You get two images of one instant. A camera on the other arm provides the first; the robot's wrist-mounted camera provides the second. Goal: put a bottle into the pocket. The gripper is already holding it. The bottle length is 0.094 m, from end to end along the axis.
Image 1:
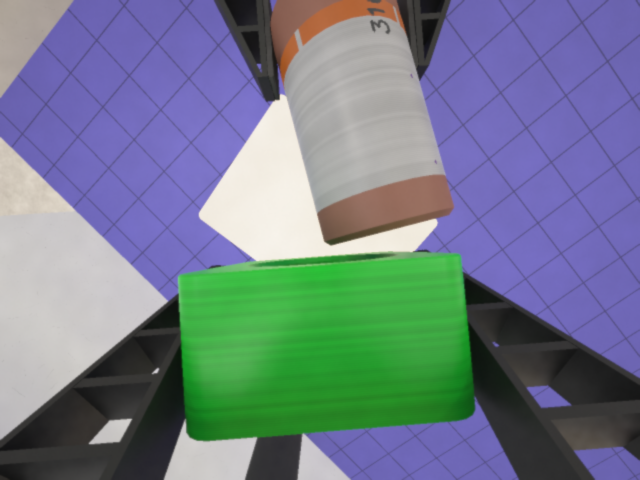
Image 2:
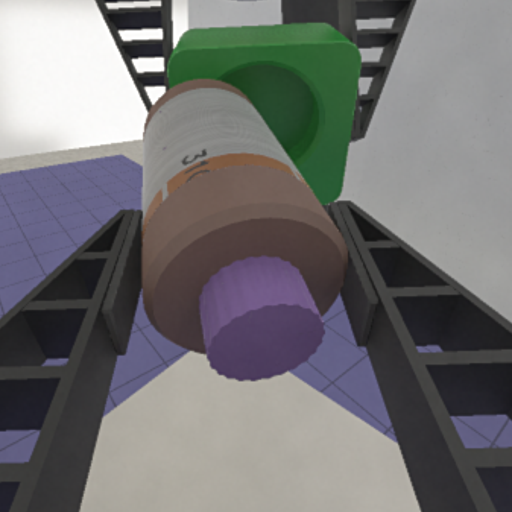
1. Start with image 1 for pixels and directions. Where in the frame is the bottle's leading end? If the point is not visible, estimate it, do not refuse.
(386, 231)

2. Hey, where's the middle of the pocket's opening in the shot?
(322, 259)

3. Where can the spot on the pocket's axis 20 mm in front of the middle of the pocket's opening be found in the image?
(318, 204)

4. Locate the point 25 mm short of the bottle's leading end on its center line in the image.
(368, 165)

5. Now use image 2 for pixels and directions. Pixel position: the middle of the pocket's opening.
(260, 126)

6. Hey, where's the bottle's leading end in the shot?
(202, 135)

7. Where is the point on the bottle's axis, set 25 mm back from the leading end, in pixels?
(211, 166)

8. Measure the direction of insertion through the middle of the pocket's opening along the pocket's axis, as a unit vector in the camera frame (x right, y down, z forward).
[-0.01, -0.55, 0.84]

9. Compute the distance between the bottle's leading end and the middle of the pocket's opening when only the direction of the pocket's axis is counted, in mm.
8 mm

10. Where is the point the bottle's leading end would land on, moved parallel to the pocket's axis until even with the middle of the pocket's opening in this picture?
(203, 126)

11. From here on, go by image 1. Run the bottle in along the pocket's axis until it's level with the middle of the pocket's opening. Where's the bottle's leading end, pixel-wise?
(388, 254)

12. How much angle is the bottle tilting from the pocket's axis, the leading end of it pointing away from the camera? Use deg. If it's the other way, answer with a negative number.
1

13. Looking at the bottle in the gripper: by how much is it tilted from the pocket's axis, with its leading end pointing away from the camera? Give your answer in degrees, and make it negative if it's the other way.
1

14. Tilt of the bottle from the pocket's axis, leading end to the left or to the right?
right
